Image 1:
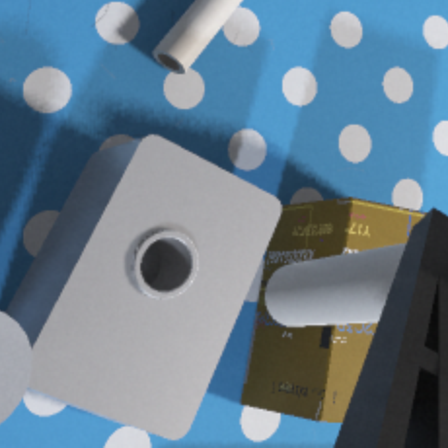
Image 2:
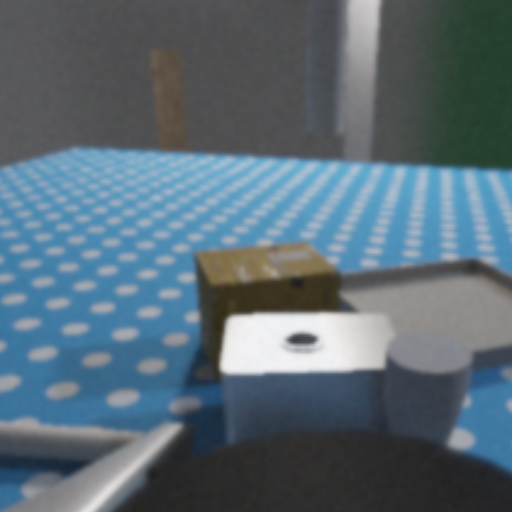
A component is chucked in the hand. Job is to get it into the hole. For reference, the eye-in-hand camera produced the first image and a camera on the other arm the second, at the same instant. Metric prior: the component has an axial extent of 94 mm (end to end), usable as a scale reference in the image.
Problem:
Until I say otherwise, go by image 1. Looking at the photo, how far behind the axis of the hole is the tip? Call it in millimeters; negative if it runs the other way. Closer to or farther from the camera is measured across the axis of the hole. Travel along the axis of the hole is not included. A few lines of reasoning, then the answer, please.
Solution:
Image 1: tip at (293, 294), hole at (166, 264)
Image 2: tip at (325, 131), hole at (301, 338)
Let g be the gap along the axis, d the offset away from image 1's camera, and s the offset downward in image 1
s ≈ 6.9 mm
In image 1 it looks 24.9 mm out along the axis: 0.36 g + 0.93 d - 0.03 s = 24.9
In image 2 it looks 68.9 mm out along the axis: 0.89 g + 0.41 d + 0.2 s = 68.9
Solving: g = 77.2 mm, d = -2.9 mm
Answer: -2.9
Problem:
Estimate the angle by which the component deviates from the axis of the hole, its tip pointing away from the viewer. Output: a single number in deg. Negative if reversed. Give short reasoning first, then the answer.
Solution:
Tip at (293, 294)
30 mm back along its center line: (357, 287)
If it were straight, that would be at (373, 296)
The difference has a component of 16.0 px toward the viewer
At about 4.77 px/mm, that's 16.0 / 4.77 = 3.4 mm
Its tail end leans asin(3.4 / 30) = 7° that way, so its tip points away from the viewer
Answer: 7
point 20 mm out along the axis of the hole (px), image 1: (197, 263)
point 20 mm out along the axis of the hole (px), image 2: (302, 291)
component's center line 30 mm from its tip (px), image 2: (327, 30)
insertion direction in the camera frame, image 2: [-0.02, 0.90, 0.43]
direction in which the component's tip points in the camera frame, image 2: [-0.03, 0.84, 0.54]
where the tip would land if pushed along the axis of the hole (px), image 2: (321, 338)
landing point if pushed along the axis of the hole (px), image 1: (153, 291)
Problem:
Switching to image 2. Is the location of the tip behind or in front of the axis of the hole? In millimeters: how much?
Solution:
behind, 0.3 mm
